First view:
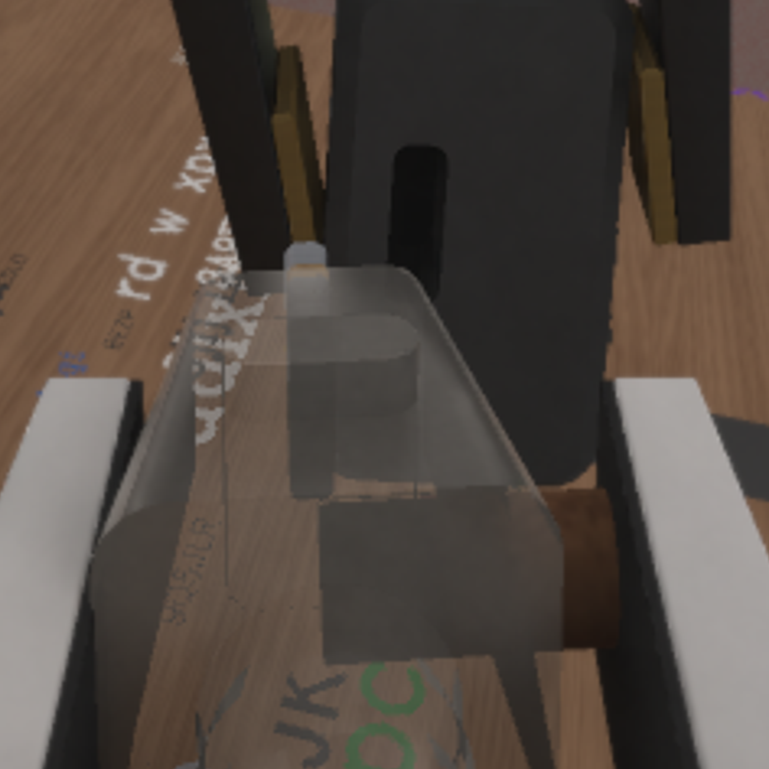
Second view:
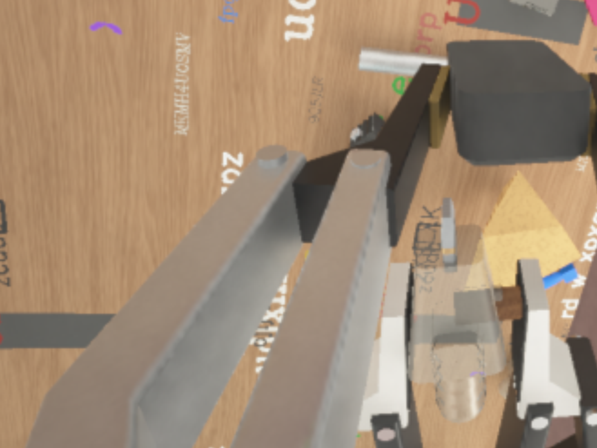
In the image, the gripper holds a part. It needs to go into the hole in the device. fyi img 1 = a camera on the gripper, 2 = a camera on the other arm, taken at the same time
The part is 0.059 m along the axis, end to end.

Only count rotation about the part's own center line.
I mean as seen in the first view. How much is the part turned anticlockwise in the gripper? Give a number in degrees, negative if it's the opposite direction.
0
